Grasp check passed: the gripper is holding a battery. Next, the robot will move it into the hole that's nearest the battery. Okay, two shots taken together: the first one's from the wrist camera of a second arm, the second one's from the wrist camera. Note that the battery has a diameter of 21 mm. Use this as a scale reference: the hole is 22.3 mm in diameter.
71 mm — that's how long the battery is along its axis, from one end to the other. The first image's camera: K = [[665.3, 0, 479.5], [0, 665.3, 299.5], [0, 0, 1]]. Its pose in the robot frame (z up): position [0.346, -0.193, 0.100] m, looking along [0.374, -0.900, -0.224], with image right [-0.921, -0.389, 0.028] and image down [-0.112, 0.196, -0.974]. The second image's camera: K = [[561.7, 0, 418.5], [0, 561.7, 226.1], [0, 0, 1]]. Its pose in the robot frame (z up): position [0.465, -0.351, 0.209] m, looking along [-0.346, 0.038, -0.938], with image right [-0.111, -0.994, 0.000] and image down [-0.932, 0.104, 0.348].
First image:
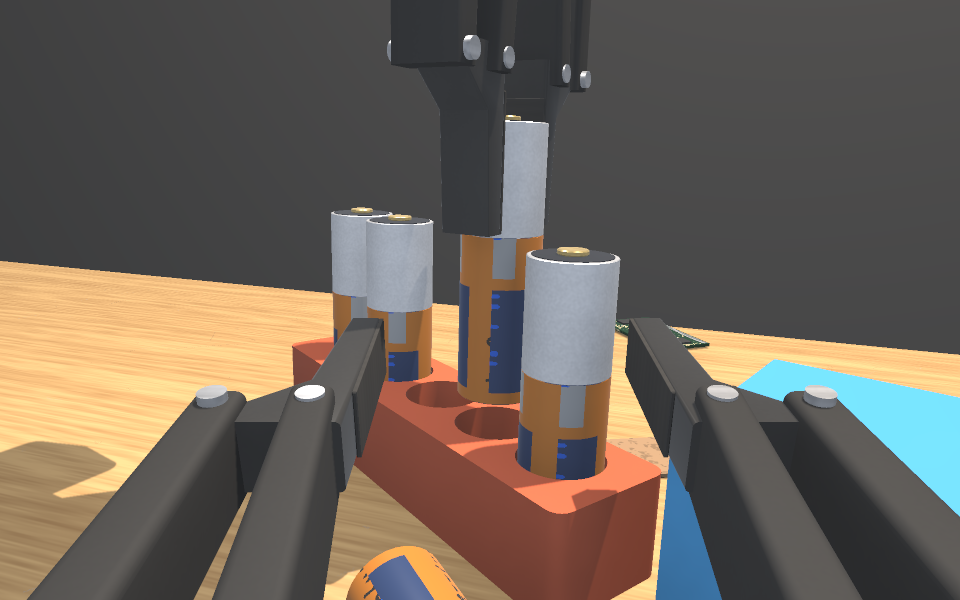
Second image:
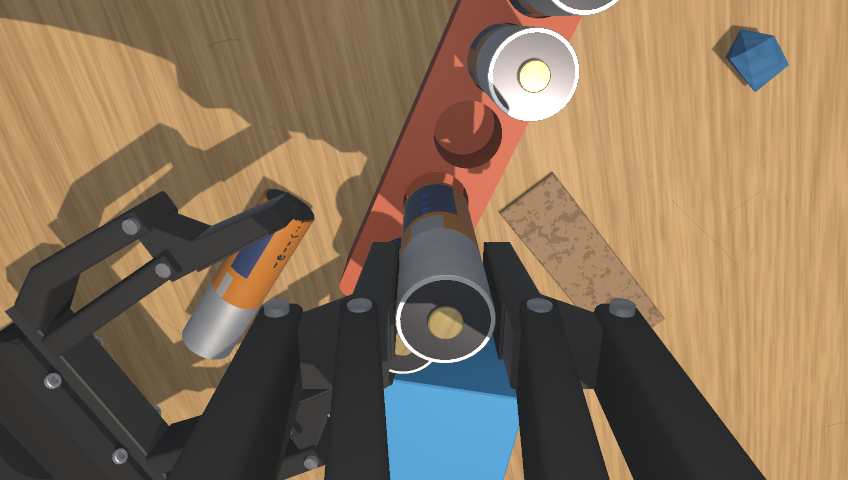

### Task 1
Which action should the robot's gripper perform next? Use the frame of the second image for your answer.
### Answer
It's lined up and straight, so push it straight in.
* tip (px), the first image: (496, 391)
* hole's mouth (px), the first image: (495, 422)
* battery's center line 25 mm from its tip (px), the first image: (499, 300)
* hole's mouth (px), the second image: (435, 203)
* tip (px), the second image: (436, 212)
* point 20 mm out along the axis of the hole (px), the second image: (437, 223)
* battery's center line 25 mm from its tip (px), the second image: (438, 240)
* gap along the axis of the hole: 9 mm
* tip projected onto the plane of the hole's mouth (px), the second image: (435, 203)
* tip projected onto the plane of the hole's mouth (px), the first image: (495, 422)

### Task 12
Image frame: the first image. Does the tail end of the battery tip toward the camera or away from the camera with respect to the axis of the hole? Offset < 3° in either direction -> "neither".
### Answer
neither
